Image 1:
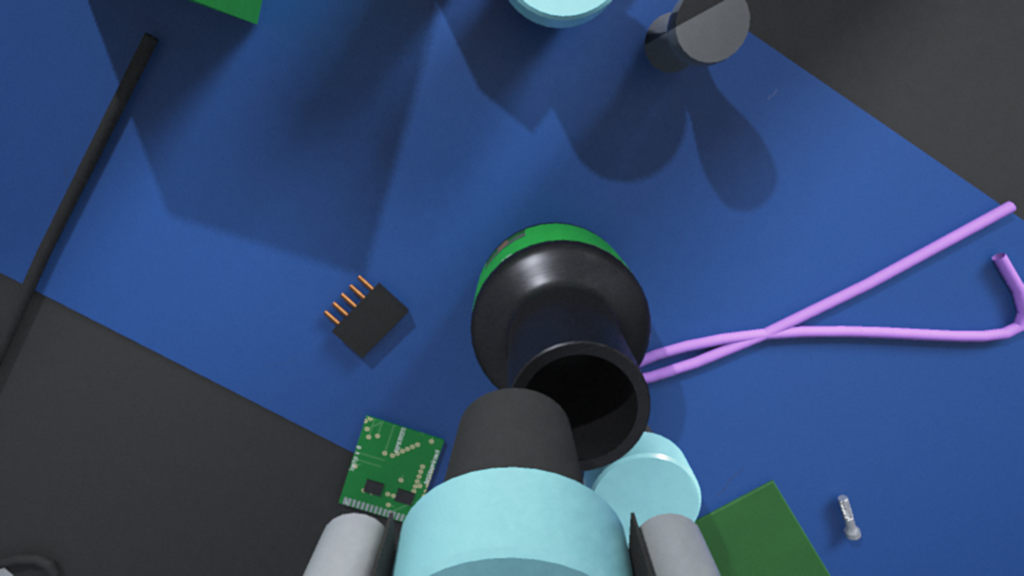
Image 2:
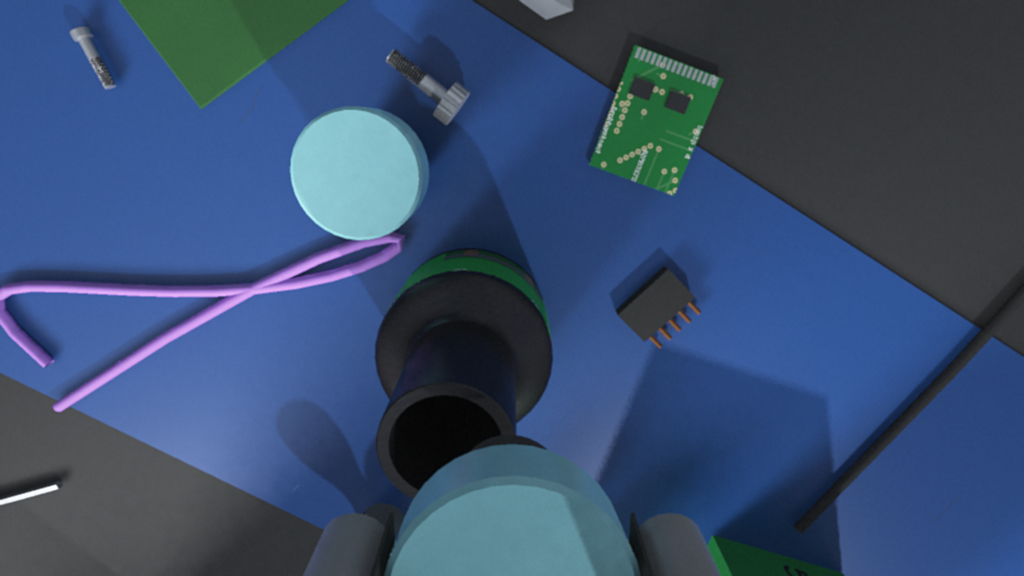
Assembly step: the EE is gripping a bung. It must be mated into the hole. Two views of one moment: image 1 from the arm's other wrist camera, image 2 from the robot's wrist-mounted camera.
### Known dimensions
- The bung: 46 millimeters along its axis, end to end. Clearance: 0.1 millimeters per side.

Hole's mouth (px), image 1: [579, 409]
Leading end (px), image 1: [514, 433]
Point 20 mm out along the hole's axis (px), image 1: [589, 452]
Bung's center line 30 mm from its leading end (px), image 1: [512, 549]
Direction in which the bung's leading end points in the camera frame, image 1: [0.01, -0.47, 0.88]
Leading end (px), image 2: [509, 488]
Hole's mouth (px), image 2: [446, 447]
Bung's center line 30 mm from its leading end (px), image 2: [511, 554]
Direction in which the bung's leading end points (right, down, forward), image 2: [-0.01, -0.06, 1.00]
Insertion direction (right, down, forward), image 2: [0.00, -0.27, 0.96]
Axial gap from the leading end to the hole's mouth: 14.8 mm
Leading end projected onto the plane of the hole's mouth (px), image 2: [509, 453]
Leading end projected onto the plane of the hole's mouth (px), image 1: [514, 402]
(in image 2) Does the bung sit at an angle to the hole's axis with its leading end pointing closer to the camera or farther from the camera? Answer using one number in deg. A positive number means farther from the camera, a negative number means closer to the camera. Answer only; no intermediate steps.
+13
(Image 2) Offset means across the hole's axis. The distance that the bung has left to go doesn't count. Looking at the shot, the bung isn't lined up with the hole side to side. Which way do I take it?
Left
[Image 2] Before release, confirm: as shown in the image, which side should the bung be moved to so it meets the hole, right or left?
Left
